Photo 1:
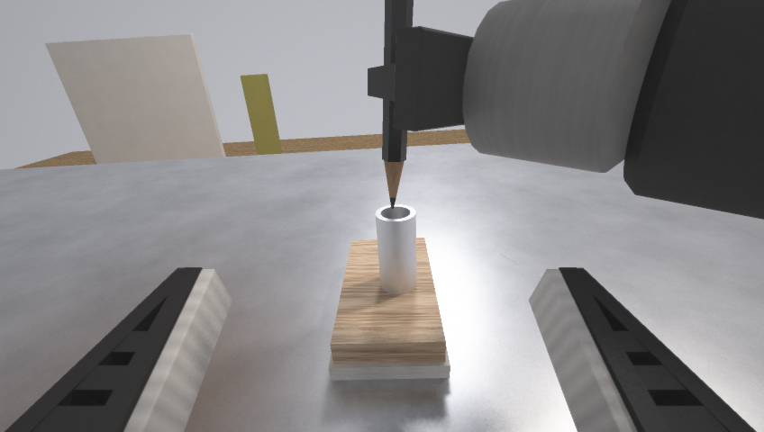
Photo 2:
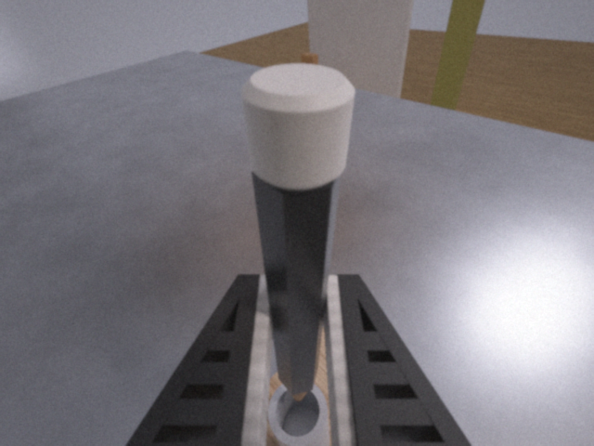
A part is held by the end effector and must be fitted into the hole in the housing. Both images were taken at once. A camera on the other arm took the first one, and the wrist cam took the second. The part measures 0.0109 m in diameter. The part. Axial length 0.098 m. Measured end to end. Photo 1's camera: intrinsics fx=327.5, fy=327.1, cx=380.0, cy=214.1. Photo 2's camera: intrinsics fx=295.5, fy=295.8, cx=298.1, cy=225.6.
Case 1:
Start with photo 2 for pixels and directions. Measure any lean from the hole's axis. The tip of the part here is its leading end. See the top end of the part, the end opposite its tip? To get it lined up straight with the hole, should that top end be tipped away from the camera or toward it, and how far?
Away from the camera, 2.4 degrees.
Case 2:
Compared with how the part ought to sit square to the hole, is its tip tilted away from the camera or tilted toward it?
Away from the camera
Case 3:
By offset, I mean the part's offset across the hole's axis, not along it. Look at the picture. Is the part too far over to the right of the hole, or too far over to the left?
right
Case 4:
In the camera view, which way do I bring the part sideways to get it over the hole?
To the left
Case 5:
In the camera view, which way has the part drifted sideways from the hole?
To the right
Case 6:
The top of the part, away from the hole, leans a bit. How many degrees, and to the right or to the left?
4.6° to the right
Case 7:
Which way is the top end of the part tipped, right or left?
It's tipped right.
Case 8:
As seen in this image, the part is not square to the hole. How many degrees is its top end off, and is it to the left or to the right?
4.6 degrees, to the right
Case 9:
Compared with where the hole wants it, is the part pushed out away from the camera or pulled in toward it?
Pushed out
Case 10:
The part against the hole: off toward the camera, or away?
away
